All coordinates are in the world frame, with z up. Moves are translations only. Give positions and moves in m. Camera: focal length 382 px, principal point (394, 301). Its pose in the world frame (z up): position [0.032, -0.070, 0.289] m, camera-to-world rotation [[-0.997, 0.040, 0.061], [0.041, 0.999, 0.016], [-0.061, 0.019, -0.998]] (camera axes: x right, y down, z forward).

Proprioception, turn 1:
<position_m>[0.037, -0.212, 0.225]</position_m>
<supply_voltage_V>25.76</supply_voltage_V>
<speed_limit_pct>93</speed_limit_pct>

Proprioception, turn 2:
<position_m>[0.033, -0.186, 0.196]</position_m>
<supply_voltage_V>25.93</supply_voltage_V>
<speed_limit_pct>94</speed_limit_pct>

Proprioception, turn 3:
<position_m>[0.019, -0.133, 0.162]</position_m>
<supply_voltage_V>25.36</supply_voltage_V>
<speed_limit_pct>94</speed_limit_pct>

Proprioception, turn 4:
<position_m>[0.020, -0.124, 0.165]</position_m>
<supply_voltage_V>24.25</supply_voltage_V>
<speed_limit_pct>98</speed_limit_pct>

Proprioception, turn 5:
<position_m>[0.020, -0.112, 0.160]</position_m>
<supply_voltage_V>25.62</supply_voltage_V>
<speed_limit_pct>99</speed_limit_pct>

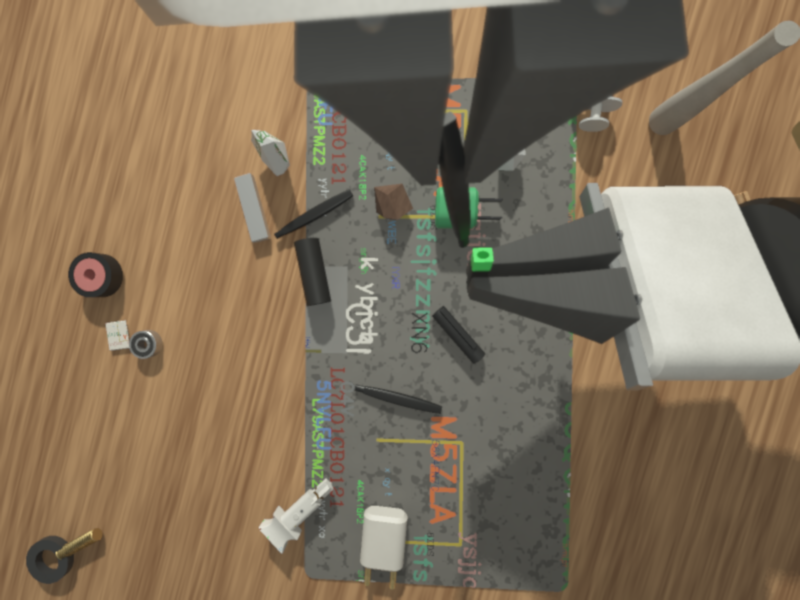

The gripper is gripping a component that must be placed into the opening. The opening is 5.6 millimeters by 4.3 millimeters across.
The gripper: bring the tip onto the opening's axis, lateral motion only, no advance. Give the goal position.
[0.012, -0.107, 0.162]
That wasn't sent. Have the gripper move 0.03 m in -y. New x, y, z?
[0.020, -0.142, 0.160]
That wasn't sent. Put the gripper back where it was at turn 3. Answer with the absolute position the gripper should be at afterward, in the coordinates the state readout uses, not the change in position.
[0.019, -0.133, 0.162]
